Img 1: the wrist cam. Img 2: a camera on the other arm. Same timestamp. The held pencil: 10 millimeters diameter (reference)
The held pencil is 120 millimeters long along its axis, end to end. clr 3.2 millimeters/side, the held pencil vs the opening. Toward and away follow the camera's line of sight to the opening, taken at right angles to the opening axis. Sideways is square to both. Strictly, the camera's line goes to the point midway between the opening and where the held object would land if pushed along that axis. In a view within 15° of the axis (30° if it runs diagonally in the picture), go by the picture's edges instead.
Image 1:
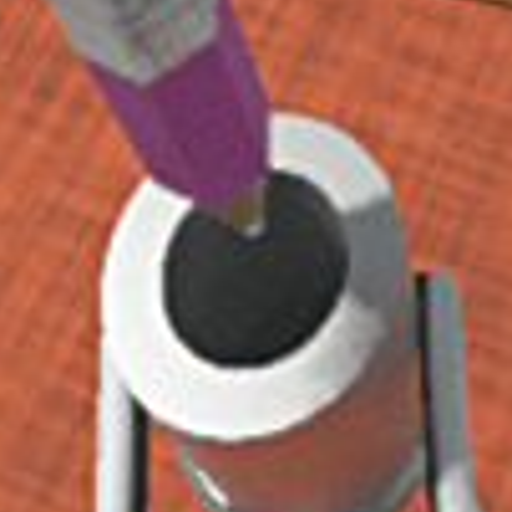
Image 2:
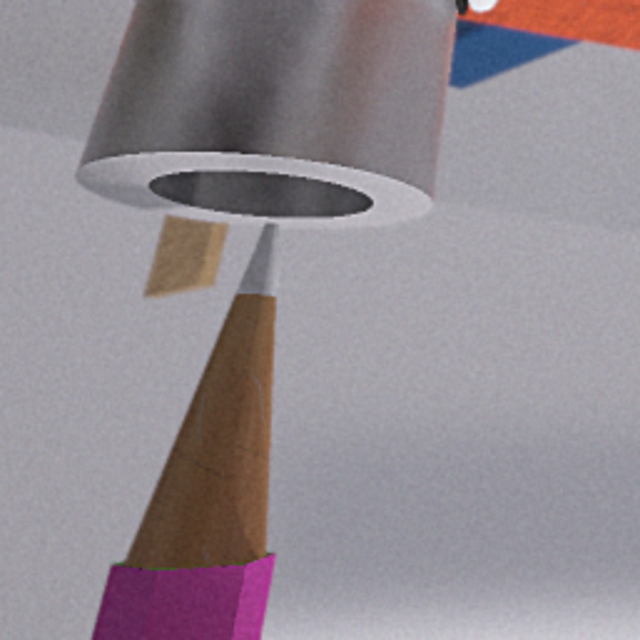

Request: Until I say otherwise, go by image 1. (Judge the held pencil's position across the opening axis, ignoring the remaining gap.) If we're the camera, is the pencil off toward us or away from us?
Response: away from us

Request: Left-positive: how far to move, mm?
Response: 1.2 mm

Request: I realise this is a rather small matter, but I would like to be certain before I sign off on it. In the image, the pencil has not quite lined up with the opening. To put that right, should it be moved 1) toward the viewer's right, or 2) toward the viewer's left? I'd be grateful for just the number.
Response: 2

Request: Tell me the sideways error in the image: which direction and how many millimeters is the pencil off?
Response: Right, 1.2 mm
